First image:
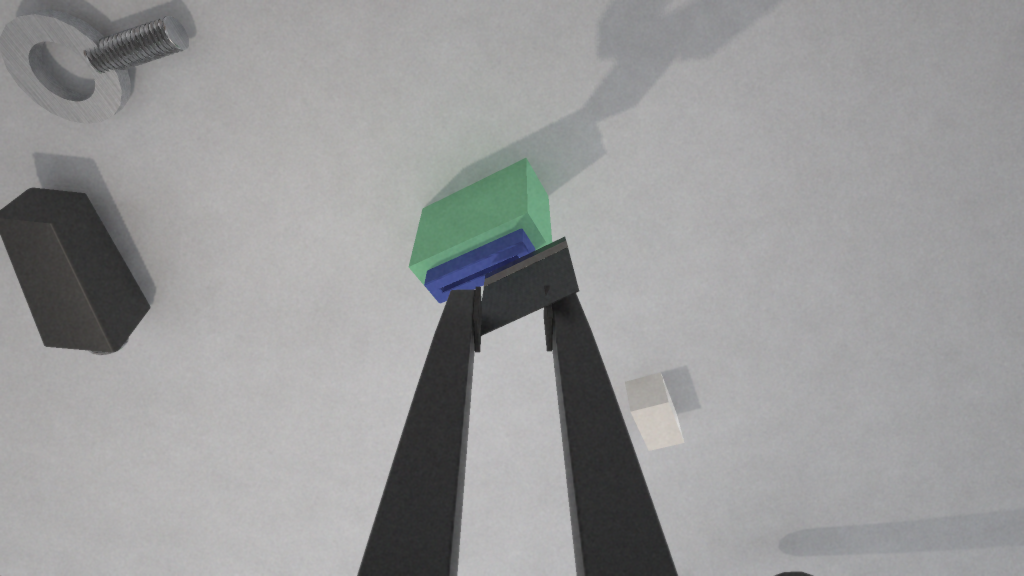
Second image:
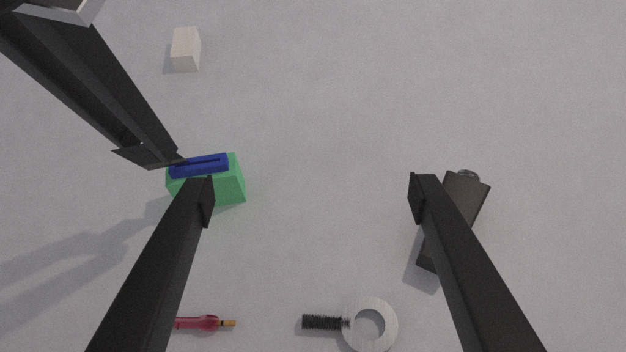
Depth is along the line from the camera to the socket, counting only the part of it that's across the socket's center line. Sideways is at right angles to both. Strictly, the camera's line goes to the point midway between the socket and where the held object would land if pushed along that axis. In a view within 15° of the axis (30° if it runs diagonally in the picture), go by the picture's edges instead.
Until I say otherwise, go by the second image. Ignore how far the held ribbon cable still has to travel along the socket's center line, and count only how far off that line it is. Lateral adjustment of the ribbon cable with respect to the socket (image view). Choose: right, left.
Right

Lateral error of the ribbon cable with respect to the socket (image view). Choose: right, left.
Left

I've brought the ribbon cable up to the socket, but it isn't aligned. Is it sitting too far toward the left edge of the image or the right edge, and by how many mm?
The left edge, 15.9 mm

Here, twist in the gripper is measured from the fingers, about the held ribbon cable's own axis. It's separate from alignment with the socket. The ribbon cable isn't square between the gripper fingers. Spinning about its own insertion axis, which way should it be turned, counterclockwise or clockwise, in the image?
clockwise

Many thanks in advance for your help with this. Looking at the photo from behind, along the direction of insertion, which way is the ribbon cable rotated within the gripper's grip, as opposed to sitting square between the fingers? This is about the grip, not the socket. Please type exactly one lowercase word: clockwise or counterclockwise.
counterclockwise

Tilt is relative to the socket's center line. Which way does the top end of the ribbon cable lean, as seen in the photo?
Left

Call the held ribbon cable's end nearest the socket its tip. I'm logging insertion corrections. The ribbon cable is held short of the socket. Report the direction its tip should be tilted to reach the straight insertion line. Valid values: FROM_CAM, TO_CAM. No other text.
TO_CAM
